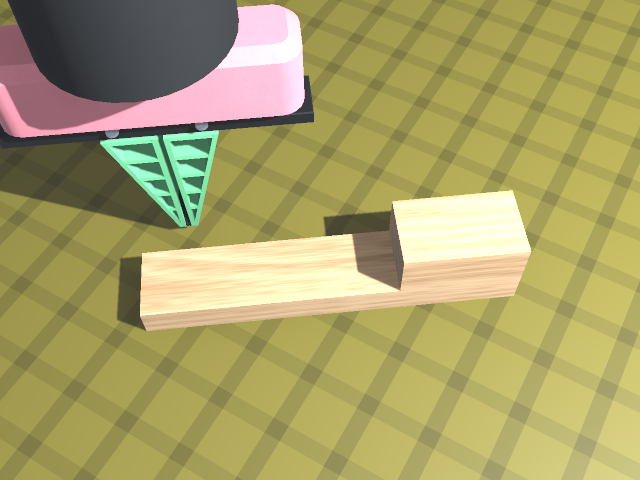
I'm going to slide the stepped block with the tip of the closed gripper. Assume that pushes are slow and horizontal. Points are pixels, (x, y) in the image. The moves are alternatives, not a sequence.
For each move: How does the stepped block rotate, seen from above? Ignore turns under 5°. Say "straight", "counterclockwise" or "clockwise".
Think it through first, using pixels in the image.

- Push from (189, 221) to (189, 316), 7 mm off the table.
Center of mass: (369, 263)
Looking along the push, its line passes 81 mm right of the center of mass.
Pushing on the right turns it counterclockwise.
Answer: counterclockwise

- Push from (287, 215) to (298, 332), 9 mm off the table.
Center of mass: (369, 263)
Looking along the push, its line passes 35 mm right of the center of mass.
Pushing on the right turns it counterclockwise.
Answer: counterclockwise

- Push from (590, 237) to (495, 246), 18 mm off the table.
Center of mass: (369, 263)
The line of the push goes through the center of mass.
That leaves almost no lever to turn it.
Answer: straight

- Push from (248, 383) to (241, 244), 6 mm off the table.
Center of mass: (369, 263)
Looking along the push, its line passes 57 mm left of the center of mass.
Pushing on the left turns it clockwise.
Answer: clockwise

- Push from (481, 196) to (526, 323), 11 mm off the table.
Center of mass: (369, 263)
Looking along the push, its line passes 60 mm left of the center of mass.
Pushing on the left turns it clockwise.
Answer: clockwise

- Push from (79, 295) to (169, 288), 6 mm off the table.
Center of mass: (369, 263)
The line of the push goes through the center of mass.
That leaves almost no lever to turn it.
Answer: straight

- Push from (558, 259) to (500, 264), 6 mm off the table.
Center of mass: (369, 263)
Looking along the push, its line passes 2 mm left of the center of mass.
That leaves almost no lever to turn it.
Answer: straight
